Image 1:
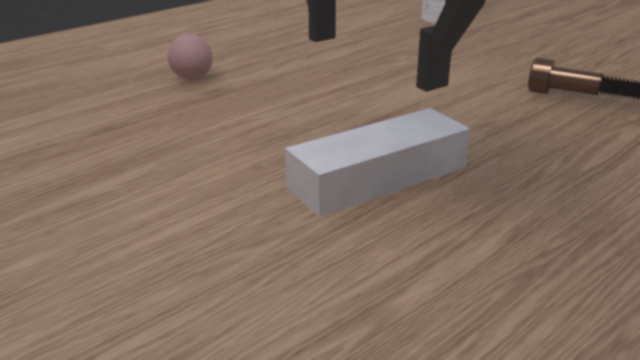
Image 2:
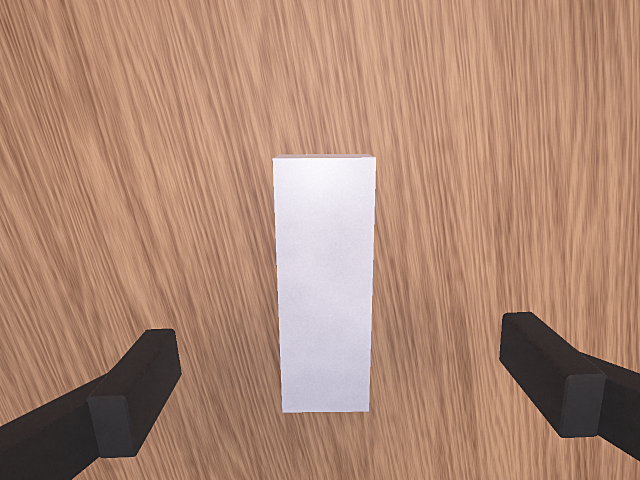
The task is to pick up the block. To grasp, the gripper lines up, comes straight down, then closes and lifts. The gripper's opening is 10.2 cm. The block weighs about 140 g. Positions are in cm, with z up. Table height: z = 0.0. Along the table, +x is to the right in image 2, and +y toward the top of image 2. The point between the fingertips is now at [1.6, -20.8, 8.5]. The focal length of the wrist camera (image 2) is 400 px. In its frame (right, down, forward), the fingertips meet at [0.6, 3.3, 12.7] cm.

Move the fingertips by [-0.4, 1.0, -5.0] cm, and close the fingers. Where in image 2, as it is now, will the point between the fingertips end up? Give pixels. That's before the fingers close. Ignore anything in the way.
[325, 265]

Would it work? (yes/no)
no

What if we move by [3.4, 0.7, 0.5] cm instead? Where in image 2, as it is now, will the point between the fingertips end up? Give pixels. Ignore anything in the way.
[451, 331]
